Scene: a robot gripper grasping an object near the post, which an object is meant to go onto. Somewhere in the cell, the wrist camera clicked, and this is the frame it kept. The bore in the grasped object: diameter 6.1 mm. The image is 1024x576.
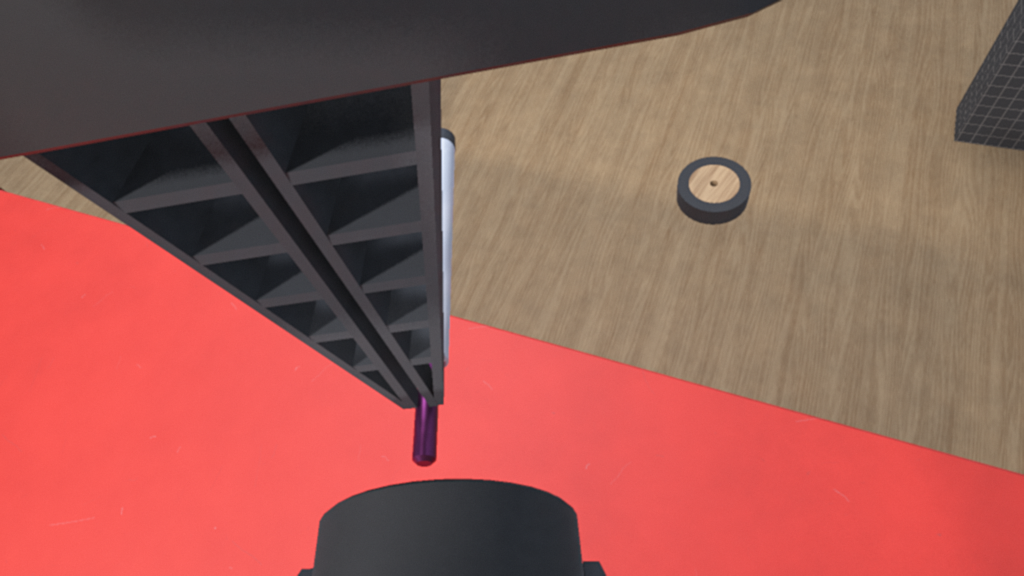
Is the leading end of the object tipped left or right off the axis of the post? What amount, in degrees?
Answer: left, 1 degree
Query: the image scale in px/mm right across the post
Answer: 4.6
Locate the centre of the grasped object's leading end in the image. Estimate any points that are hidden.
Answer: (450,524)
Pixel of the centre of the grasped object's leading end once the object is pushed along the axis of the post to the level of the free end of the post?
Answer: (451,465)
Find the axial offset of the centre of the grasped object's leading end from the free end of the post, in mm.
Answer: 12.8 mm
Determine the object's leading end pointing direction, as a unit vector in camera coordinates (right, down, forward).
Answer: [-0.05, -0.79, 0.61]
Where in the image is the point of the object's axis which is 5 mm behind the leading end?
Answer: (450,549)
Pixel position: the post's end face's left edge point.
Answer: (416,463)
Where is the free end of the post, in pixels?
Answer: (424,463)
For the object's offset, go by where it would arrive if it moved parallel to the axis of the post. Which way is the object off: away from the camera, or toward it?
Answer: away
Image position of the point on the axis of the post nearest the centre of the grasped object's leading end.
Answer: (421,522)
